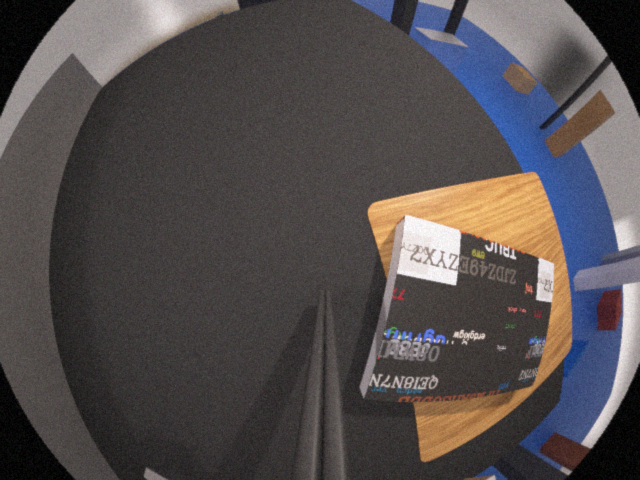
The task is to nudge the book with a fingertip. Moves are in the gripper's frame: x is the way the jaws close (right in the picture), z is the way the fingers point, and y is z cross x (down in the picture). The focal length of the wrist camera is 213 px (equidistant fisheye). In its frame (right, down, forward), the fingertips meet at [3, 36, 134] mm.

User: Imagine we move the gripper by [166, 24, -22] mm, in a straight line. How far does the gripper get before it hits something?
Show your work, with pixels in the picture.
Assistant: Path of the gripper's tip: [324, 295] to [513, 319]
Height above the table: 7 mm to 7 mm
After 31 mm, a finger hits the book at [382, 340].
Answer: About 31 mm

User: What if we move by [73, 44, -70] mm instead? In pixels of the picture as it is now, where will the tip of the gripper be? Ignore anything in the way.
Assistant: [434, 408]
